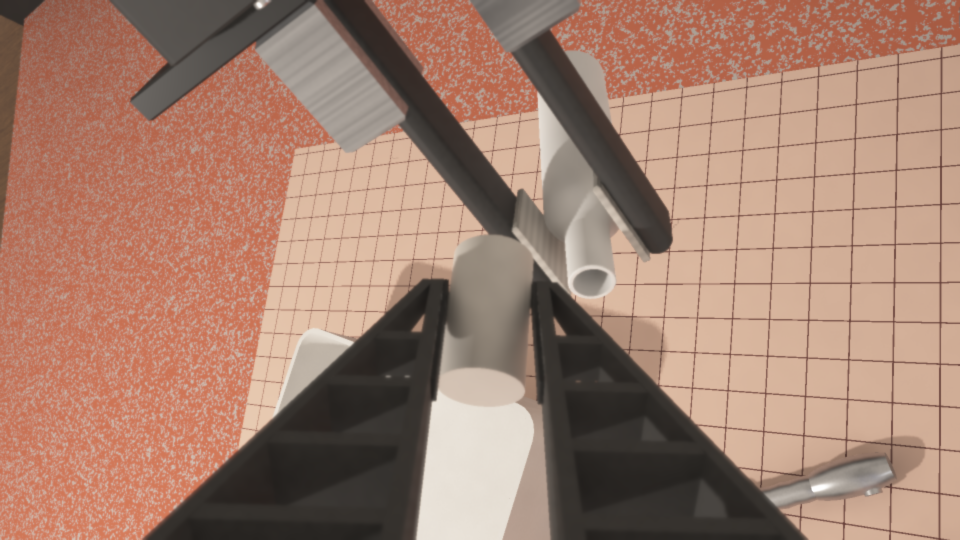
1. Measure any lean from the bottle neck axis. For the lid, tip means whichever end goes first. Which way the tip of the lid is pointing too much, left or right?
It points too much to the right.
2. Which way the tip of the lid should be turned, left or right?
It should be turned to the left.
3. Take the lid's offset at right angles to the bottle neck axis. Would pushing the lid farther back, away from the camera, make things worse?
No
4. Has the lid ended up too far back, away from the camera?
No
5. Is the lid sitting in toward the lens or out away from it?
in
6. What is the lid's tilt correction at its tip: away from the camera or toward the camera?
The tip needs 11° away from the camera.
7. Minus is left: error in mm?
-19.8 mm
